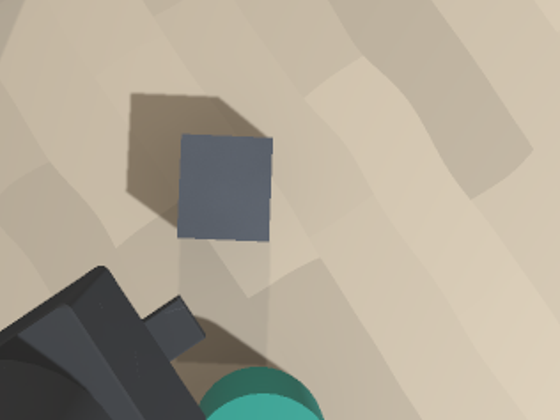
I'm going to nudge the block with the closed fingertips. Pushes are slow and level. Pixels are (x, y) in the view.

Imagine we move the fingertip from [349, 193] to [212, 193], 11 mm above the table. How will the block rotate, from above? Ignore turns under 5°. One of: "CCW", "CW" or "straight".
CW
